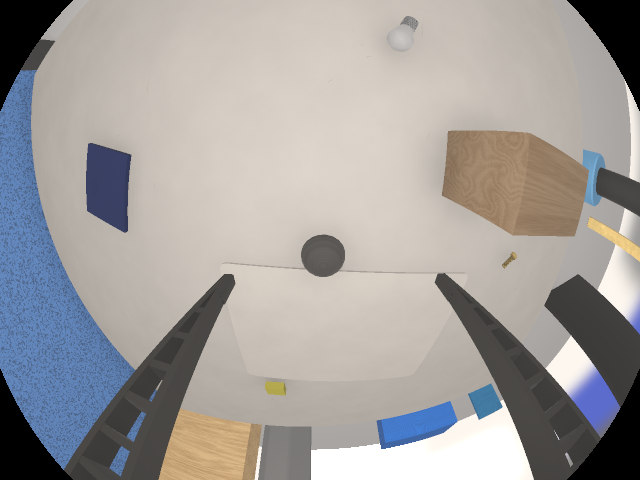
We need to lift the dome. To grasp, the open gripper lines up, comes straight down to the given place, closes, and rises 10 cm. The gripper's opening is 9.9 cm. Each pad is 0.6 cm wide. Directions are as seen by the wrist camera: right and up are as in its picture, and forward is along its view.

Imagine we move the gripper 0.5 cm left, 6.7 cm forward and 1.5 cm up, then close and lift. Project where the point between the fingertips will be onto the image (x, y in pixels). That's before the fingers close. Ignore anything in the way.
[325, 245]

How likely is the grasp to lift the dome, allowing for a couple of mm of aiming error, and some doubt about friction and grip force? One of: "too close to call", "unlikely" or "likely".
unlikely
